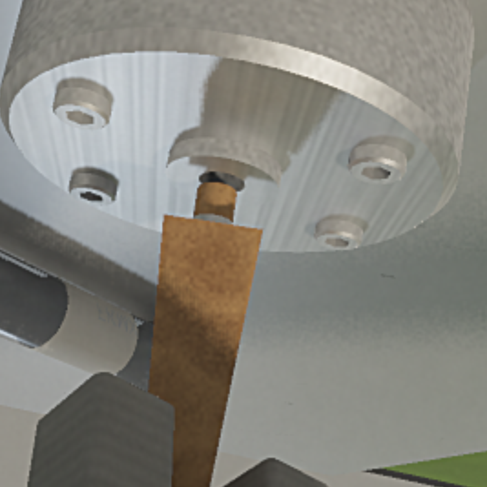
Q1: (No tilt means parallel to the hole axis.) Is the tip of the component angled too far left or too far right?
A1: Too far left
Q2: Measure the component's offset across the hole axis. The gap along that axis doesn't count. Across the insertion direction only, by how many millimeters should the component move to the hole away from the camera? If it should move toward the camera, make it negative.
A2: -1.1 mm
